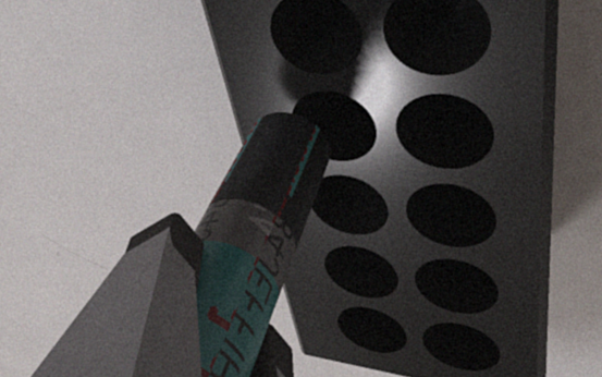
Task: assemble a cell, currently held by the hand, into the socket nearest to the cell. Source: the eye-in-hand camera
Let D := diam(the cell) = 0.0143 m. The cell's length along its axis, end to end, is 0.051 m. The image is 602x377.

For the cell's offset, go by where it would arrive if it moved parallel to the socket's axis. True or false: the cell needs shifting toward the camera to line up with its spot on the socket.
False

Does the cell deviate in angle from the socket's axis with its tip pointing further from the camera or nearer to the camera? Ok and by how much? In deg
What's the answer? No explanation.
Further, 1 degree

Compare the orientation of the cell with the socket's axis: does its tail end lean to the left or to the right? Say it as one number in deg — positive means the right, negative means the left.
1

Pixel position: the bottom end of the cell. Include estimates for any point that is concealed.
(290,144)

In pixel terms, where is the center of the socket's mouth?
(332,127)

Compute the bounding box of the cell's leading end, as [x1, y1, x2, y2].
[251, 110, 330, 176]

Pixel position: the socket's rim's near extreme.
(348,96)

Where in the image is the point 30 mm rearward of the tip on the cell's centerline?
(225,284)

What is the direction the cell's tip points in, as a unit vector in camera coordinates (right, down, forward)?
[0.34, -0.52, 0.78]

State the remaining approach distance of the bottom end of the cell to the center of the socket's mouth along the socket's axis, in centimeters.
1.0 cm

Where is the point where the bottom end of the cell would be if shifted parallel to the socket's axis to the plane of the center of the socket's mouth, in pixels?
(306,111)
